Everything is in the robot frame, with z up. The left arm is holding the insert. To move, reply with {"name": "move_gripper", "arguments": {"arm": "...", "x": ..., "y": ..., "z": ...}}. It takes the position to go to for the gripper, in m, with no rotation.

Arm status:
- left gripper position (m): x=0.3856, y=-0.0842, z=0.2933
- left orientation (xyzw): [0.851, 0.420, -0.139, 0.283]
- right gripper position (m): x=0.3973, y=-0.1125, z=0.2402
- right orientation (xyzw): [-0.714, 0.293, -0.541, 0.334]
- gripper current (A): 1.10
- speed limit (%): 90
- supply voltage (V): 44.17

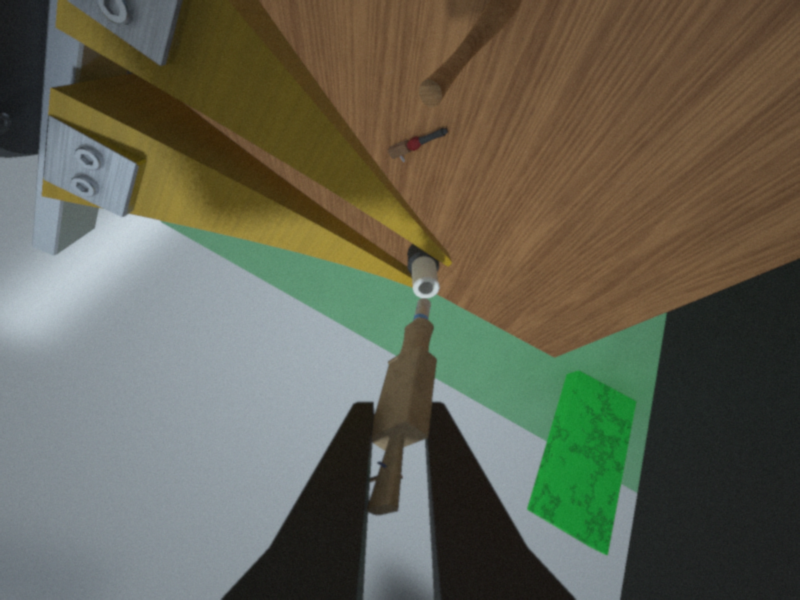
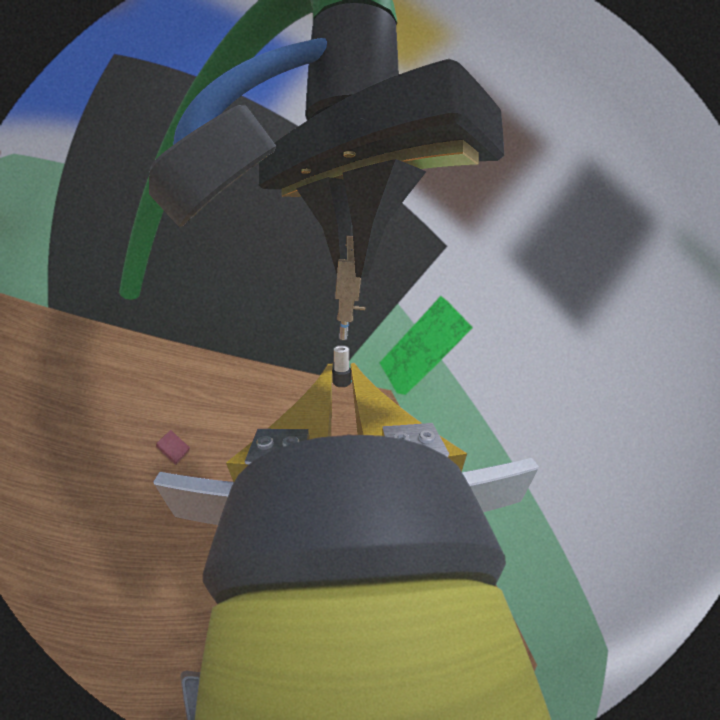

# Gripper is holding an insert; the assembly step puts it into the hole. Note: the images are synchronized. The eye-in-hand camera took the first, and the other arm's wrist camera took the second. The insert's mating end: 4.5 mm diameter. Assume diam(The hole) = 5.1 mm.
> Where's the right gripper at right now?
x=0.3973, y=-0.1125, z=0.2402
